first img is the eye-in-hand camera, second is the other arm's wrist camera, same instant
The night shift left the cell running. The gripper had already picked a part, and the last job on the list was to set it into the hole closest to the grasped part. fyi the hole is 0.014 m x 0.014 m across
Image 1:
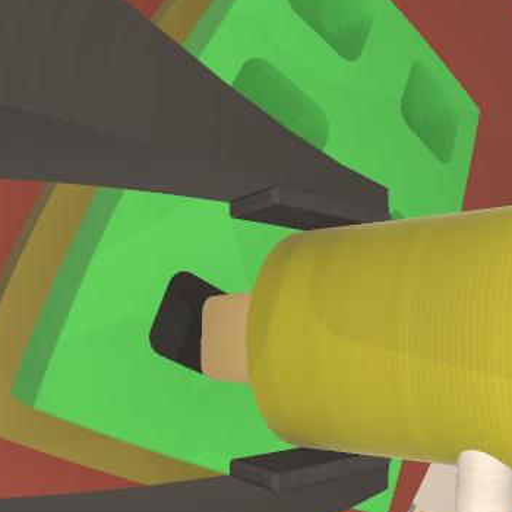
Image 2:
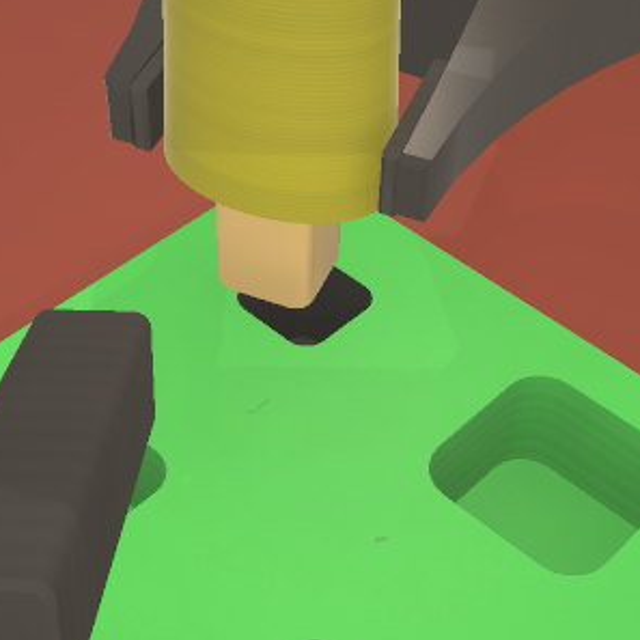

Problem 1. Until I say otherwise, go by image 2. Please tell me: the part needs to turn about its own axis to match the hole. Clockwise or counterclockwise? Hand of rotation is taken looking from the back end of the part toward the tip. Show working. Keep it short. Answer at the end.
Across its tip, its midline runs from (236, 255) to (323, 281)
Matched to the hole, that would run from (246, 245) to (313, 291)
So it's rolled about 21° counterclockwise
So: clockwise

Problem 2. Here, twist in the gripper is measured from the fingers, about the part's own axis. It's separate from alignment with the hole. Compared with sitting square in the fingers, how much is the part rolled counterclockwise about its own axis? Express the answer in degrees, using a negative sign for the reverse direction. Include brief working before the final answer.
Across its tip, its midline runs from (236, 255) to (323, 281)
Square in the fingers, that would run from (235, 255) to (324, 280)
So it's rolled about 2° clockwise
So: -2

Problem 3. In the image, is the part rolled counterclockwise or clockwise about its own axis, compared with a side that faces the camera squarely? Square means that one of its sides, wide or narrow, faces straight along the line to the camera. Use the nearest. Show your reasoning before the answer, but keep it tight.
Across its tip, its midline runs from (236, 255) to (323, 281)
Square to the camera, that would run from (231, 267) to (327, 268)
So it's rolled about 23° clockwise
So: clockwise

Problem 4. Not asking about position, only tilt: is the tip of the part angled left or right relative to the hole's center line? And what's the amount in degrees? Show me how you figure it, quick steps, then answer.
Tip at (279, 268)
30 mm back along its center line: (280, 60)
If it were straight, that would be at (280, 60)
The difference has a component of 0.0 px left
At about 9.45 px/mm, that's 0.0 / 9.45 = 0.0 mm
Its back end leans asin(0.0 / 30) = 0° that way
So: 0°

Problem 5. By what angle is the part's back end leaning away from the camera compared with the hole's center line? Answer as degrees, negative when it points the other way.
0

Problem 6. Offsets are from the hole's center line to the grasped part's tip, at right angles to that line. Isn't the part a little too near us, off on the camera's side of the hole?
Yes

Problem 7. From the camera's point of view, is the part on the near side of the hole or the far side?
The near side.
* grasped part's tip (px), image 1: (234, 338)
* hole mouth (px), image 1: (196, 323)
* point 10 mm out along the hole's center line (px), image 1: (231, 322)
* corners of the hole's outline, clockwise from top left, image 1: (176, 264), (243, 302), (216, 380), (143, 347)
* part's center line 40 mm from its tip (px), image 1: (471, 338)
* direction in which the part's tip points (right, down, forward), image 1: [-0.70, 0.00, 0.71]
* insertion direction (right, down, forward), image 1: [-0.70, 0.00, 0.71]
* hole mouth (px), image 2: (305, 297)
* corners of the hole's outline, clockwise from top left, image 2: (227, 297), (303, 245), (382, 297), (306, 353)
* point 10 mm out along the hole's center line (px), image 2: (306, 238)
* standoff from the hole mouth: 6.7 mm
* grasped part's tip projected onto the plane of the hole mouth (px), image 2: (279, 307)
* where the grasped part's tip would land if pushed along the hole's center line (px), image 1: (211, 338)
